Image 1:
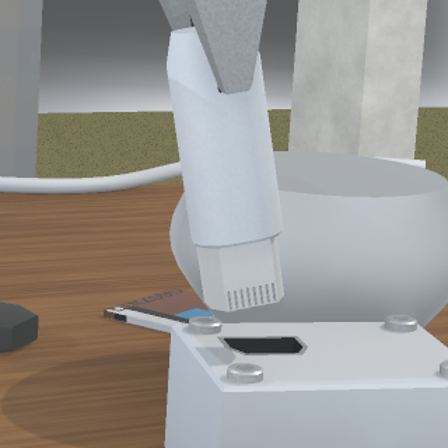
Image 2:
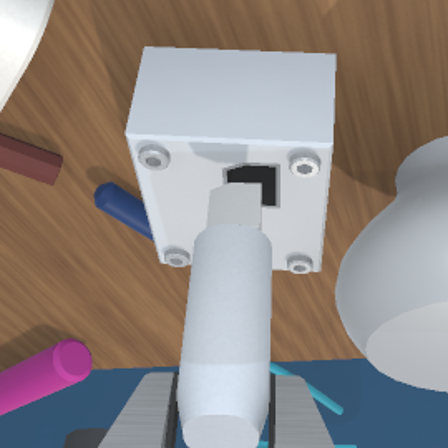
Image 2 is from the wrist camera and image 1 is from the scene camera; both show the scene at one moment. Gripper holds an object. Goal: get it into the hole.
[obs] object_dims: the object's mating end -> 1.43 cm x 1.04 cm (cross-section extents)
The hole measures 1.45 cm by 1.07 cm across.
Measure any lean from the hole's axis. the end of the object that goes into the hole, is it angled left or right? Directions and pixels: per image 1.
right
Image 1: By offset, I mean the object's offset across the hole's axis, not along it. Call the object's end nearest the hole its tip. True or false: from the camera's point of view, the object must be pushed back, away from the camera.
True
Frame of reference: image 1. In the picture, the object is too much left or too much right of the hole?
Too much left
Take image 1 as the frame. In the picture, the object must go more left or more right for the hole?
More right
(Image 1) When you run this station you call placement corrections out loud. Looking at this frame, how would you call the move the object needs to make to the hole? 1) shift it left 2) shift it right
2
